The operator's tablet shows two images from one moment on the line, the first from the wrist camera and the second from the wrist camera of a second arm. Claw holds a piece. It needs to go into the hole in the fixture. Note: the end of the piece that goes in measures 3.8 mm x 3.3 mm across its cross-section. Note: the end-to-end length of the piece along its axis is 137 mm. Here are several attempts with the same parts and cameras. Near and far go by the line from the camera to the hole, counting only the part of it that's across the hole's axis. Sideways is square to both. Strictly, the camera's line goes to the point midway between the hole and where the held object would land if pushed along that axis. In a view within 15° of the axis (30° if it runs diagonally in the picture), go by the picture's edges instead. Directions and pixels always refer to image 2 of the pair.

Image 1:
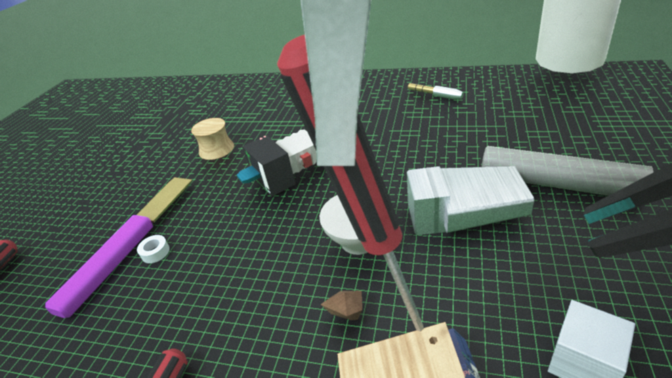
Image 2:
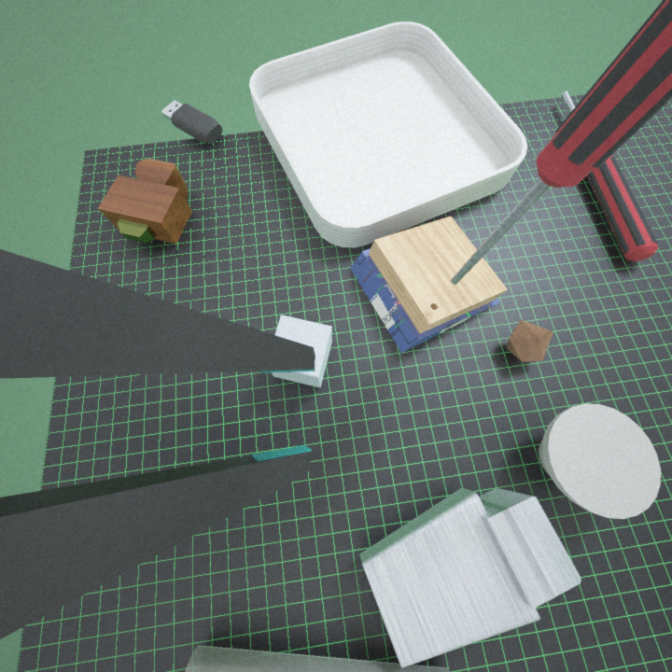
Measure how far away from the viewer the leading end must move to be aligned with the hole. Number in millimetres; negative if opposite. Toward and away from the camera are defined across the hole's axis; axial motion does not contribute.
-4.0

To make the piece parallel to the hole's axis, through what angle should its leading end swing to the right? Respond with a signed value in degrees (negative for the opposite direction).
0

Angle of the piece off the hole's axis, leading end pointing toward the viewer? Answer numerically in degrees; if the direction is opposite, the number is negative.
0

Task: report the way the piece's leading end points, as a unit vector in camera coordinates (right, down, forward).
[-0.18, 0.41, 0.89]

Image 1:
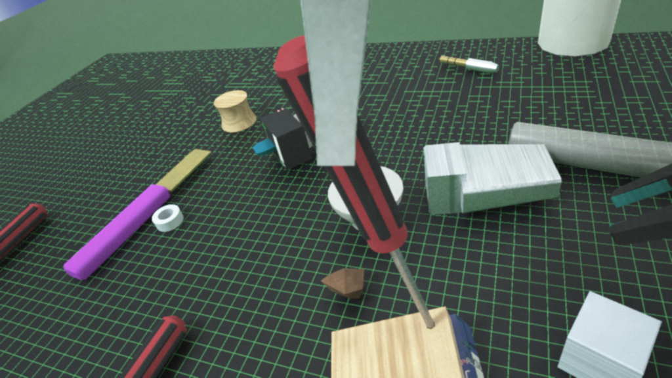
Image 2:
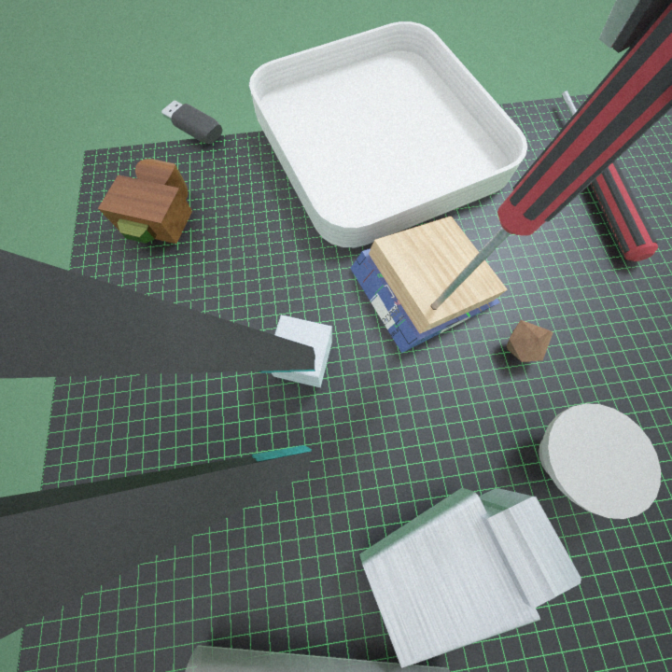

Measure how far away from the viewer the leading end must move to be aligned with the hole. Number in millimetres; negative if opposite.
0.0

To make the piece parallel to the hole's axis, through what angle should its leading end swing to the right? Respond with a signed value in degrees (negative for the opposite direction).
0

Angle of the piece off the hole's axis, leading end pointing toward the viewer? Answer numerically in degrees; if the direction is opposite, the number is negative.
0

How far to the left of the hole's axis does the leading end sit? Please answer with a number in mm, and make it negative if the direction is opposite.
0.0

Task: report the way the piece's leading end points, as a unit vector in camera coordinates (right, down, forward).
[-0.18, 0.41, 0.89]

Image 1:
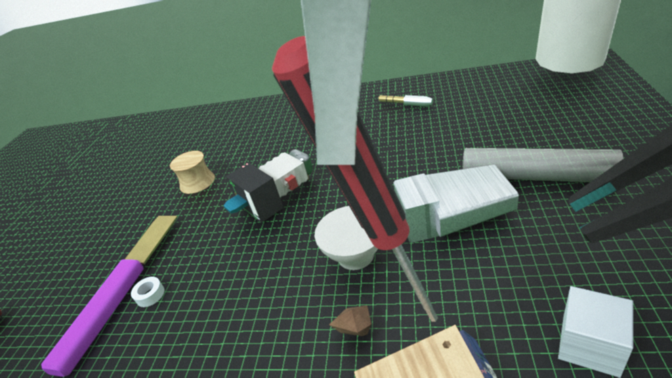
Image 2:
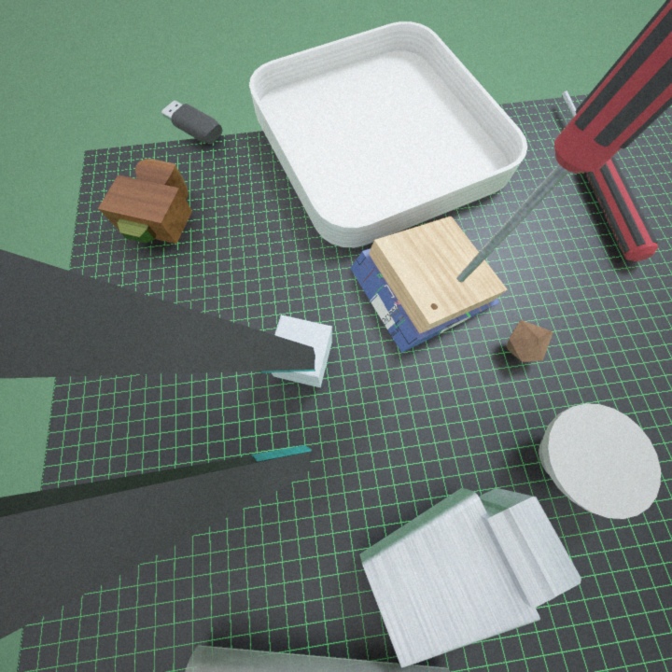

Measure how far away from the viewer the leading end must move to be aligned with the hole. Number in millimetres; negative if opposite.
0.0

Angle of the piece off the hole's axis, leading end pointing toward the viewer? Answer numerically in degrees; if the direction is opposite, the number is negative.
1

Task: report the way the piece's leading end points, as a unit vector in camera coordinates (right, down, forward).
[-0.19, 0.42, 0.89]

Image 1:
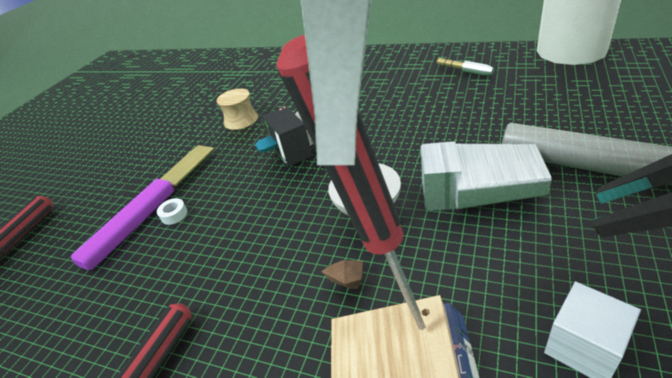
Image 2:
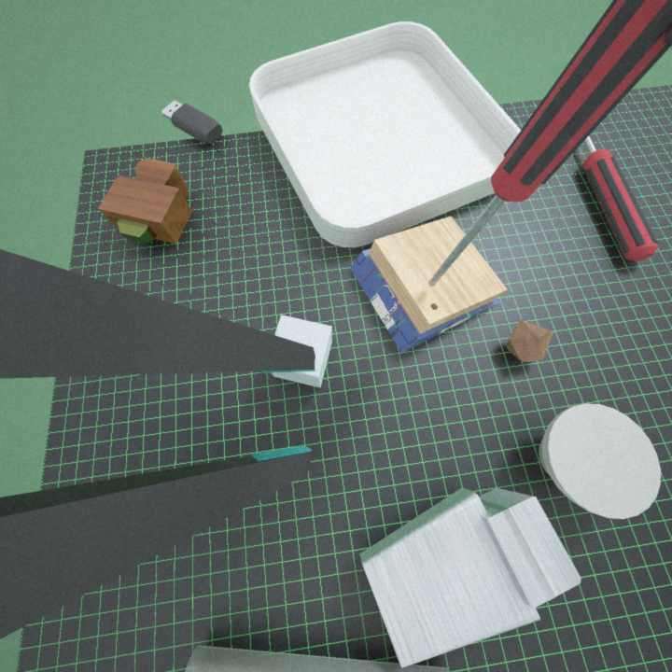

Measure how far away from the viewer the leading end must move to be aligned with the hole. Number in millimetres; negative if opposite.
-5.6

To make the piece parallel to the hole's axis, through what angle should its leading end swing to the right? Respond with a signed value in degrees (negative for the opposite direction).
0

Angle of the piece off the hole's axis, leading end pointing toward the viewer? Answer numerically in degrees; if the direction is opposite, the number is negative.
-1

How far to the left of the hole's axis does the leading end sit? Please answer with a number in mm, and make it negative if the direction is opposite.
8.8

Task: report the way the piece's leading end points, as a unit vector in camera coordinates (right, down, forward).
[-0.16, 0.40, 0.90]

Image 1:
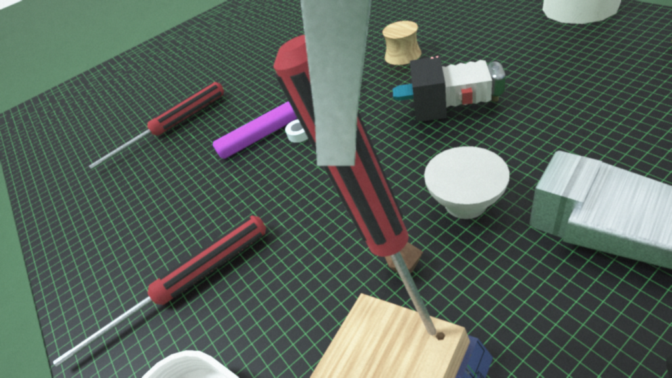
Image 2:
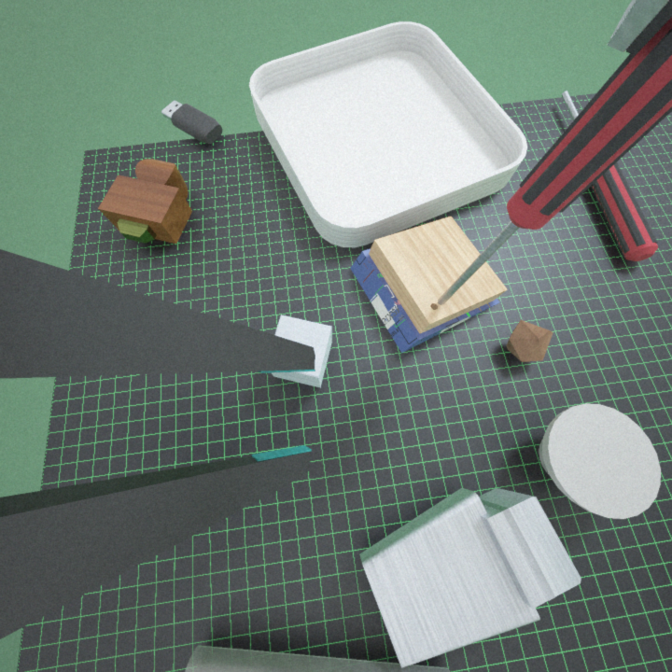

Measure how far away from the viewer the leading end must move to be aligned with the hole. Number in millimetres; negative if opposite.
-3.1

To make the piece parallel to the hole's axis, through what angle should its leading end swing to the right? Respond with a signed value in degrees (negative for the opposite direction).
0

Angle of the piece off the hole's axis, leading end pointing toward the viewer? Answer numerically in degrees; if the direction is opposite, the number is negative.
0

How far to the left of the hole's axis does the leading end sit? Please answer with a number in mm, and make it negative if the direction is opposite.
-0.8

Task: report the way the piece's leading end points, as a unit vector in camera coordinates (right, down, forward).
[-0.18, 0.41, 0.89]

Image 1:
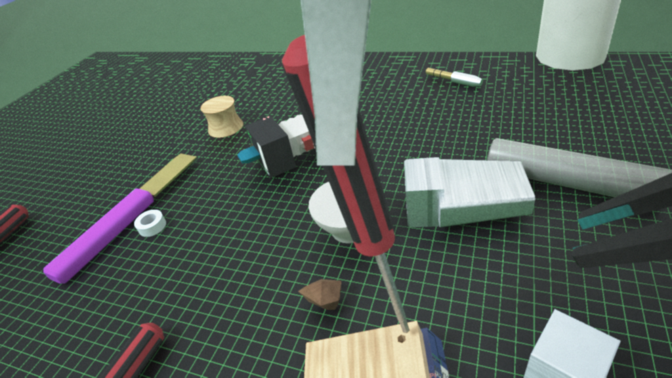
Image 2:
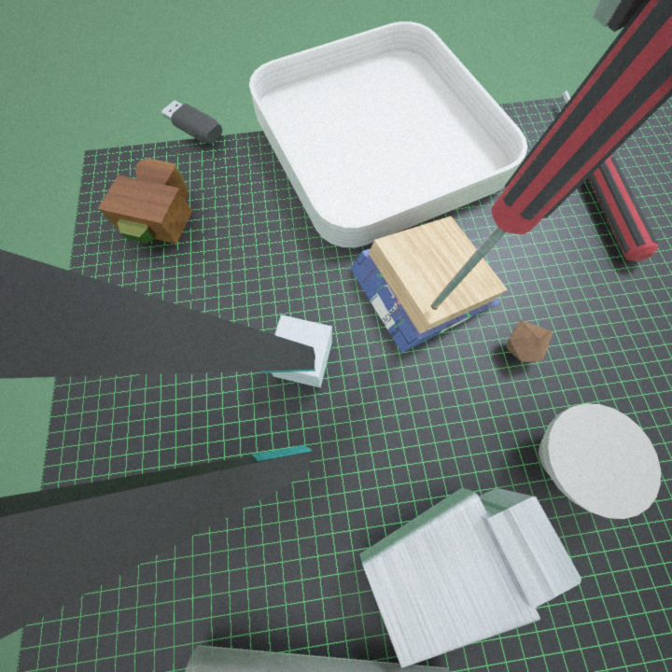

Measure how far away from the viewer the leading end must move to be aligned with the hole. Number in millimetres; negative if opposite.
3.6

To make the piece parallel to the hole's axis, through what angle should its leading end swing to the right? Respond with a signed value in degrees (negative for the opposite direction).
-1

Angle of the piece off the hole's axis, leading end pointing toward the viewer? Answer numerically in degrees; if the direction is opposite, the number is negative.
-4

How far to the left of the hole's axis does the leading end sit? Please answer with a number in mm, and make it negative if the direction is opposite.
0.3

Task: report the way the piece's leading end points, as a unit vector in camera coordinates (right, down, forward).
[-0.12, 0.38, 0.92]
